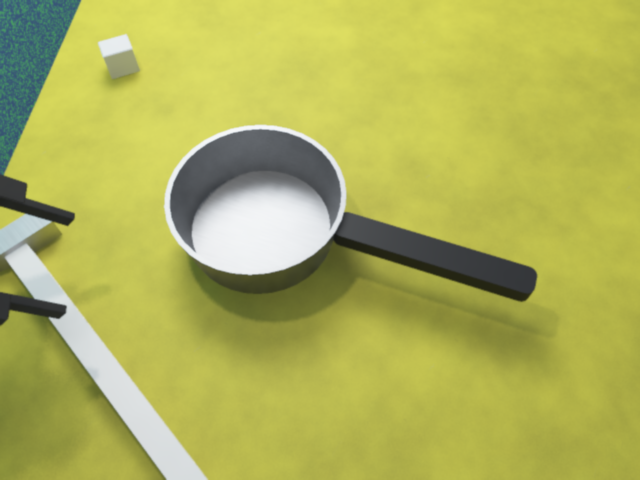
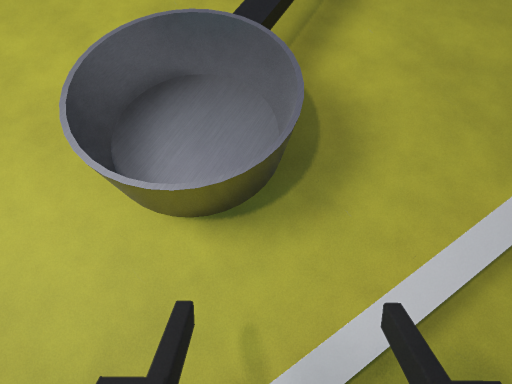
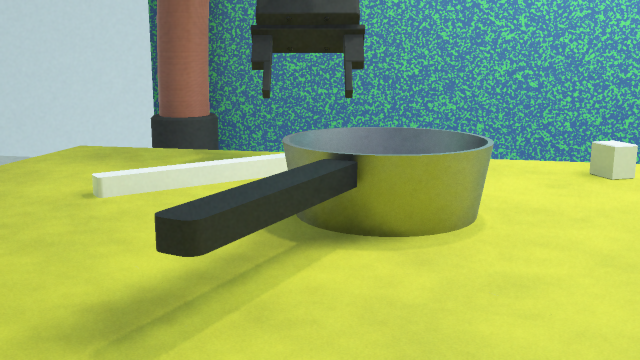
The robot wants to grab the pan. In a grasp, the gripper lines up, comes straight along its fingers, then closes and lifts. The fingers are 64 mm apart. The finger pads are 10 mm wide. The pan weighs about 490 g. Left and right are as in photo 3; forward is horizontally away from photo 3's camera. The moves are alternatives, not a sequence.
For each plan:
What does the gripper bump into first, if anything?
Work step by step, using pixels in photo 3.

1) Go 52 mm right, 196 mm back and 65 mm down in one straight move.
Path of the gripper's tip: [307, 94] to [393, 233]
Height above the table: 70 mm to 5 mm
After 67 mm, a finger hits the pan at [377, 127].
Answer: The pan

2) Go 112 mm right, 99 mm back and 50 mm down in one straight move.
Path of the gripper's tip: [307, 94] to [463, 174]
Height above the table: 70 mm to 19 mm
After 97 mm, a finger hits the pan at [353, 135].
Answer: The pan
